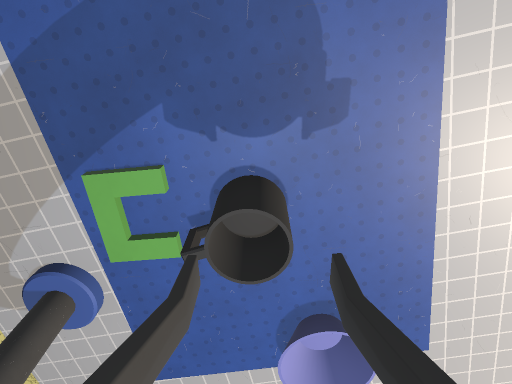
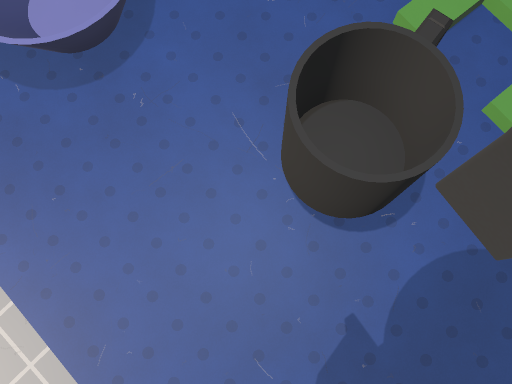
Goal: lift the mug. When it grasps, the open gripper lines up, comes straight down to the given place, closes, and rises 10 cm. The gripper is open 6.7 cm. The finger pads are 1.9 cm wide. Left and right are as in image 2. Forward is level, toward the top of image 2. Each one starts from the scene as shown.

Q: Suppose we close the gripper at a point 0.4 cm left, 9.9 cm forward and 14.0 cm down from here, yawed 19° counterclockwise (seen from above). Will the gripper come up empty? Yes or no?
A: No

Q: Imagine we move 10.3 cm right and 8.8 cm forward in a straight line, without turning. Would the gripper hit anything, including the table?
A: No

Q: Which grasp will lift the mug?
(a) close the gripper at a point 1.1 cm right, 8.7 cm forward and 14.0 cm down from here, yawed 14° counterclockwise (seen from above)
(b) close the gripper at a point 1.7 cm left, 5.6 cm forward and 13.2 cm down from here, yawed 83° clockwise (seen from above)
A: (a)

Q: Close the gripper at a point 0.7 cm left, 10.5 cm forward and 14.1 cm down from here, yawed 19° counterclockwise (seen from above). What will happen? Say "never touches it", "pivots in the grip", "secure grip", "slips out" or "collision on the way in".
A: secure grip

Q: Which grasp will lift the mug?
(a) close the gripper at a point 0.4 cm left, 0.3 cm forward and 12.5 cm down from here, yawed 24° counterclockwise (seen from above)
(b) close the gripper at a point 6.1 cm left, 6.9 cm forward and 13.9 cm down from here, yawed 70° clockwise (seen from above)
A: (b)

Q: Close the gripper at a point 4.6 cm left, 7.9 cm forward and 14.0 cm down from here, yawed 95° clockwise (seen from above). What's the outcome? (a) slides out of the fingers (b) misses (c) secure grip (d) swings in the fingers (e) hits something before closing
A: c

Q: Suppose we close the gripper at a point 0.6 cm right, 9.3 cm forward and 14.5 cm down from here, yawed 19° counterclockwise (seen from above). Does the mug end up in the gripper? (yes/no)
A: yes
